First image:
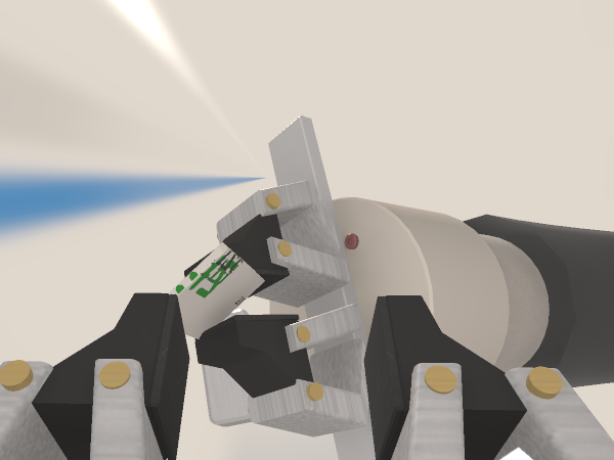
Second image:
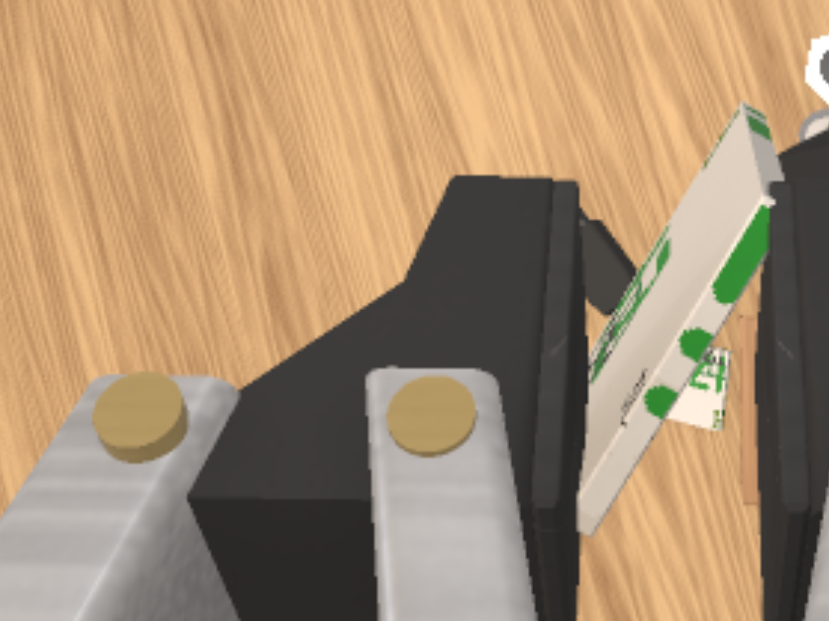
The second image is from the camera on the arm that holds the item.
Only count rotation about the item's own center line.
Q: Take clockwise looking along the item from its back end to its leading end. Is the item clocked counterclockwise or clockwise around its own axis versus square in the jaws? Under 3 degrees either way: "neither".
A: clockwise
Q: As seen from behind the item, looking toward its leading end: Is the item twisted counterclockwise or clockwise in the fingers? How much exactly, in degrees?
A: clockwise, 30 degrees
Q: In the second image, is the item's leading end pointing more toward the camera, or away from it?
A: away
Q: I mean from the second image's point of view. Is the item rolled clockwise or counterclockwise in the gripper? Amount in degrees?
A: clockwise, 30 degrees
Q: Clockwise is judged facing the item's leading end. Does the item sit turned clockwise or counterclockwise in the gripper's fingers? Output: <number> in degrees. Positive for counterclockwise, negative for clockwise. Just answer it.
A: 30
